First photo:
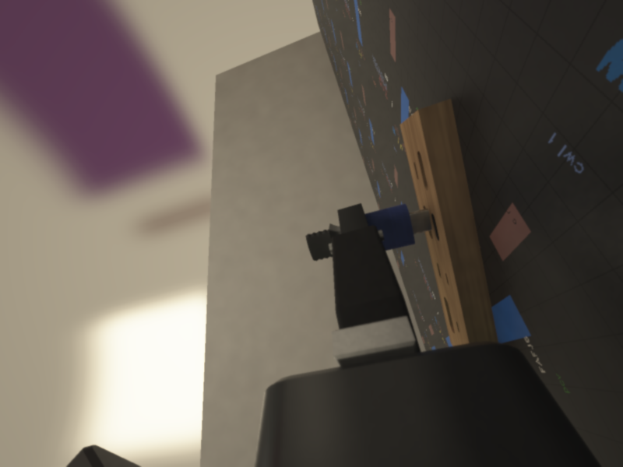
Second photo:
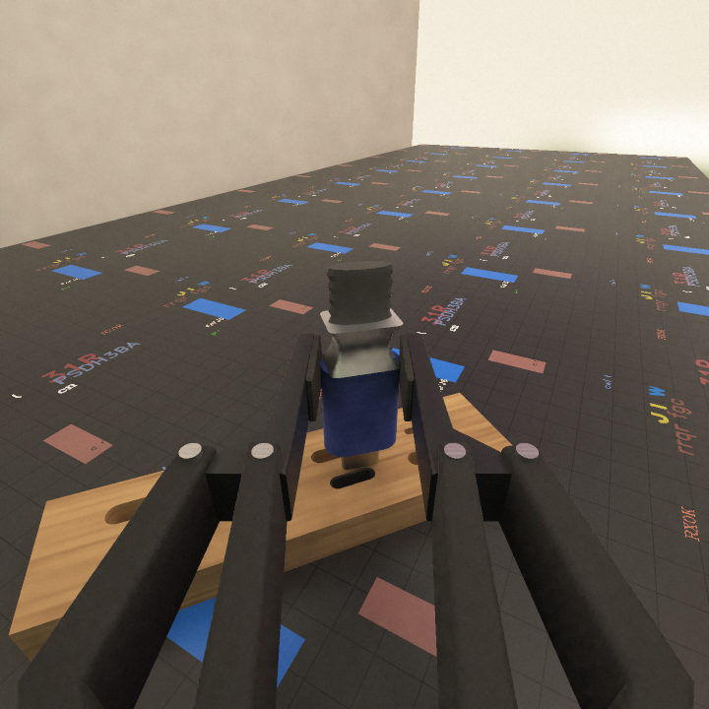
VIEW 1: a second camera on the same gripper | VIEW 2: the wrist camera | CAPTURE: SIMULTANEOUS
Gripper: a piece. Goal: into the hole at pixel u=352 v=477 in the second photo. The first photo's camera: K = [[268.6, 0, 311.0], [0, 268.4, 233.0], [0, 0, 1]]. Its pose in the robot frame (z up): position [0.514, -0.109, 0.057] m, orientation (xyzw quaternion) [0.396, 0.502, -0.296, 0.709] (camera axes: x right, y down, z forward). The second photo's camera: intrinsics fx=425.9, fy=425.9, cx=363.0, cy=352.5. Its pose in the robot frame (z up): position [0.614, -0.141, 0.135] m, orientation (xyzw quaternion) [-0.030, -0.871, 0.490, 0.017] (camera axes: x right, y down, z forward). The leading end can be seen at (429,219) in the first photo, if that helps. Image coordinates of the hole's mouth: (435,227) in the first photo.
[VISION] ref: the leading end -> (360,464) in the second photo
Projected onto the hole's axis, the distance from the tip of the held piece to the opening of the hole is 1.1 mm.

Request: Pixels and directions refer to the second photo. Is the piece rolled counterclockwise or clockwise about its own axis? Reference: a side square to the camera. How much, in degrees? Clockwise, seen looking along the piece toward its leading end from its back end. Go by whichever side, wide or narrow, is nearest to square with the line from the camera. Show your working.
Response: Across its leading end, its midline runs from (343,467) to (377,461)
Square to the camera, that would run from (342,464) to (377,464)
So it's rolled about 16° counterclockwise
Answer: 16° counterclockwise

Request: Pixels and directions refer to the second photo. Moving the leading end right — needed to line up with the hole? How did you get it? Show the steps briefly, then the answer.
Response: Leading end at (360,464), hole at (352,477)
Gap along the axis ≈ 1.1 mm
Pushed straight in, it lands at (360,466)
Its miss has a component of 7.5 px right
Scale that way ≈ 2.7 px/mm
Offset = 7.5 / 2.7 = 2.8 mm
Answer: no

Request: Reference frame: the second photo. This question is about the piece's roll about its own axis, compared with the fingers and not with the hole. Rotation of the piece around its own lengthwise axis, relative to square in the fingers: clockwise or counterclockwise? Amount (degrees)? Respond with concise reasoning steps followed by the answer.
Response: Across its leading end, its midline runs from (343,467) to (377,461)
Square in the fingers, that would run from (342,464) to (377,464)
So it's rolled about 16° counterclockwise
Answer: 16° counterclockwise

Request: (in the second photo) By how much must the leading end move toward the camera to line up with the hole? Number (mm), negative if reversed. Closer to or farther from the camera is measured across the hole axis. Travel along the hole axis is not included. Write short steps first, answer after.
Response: The second photo: leading end at (360,464), hole at (352,477)
The first photo: leading end at (429,219), hole at (435,227)
Let g be the gap along the axis, d the offset away from the second photo's camera, and s the offset to the right in the second photo
s ≈ 2.8 mm
In the second photo it looks 4.8 mm out along the axis: 0.67 g + 0.74 d - 0.01 s = 4.8
In the first photo it looks 1.7 mm out along the axis: 0.97 g + 0.19 d - 0.14 s = 1.7
Solving: g = 1.1 mm, d = 5.6 mm
Answer: 5.6

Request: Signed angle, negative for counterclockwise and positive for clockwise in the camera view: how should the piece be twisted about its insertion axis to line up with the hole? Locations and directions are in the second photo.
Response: -6°

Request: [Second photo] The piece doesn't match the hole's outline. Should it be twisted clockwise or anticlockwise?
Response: anticlockwise

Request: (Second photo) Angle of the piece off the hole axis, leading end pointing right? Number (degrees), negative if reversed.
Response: 0

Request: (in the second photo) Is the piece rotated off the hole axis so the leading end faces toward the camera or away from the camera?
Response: toward

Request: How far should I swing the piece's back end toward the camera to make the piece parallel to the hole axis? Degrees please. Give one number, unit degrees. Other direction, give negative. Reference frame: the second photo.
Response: 2
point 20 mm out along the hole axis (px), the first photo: (401,236)
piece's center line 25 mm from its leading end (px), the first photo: (388,229)
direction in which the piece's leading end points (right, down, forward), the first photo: [0.95, -0.24, -0.21]
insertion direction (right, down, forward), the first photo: [0.95, -0.26, -0.18]
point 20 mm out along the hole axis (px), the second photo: (352,436)
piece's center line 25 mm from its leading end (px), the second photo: (360,410)
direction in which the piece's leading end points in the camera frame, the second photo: [-0.01, 0.87, 0.49]
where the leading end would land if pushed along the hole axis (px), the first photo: (431,218)

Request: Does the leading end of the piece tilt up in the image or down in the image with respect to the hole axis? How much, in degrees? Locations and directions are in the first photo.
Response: 1° down

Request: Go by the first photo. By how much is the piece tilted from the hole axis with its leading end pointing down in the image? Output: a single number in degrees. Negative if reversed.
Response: 1

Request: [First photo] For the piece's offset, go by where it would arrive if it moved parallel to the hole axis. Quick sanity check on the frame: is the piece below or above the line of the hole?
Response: Above
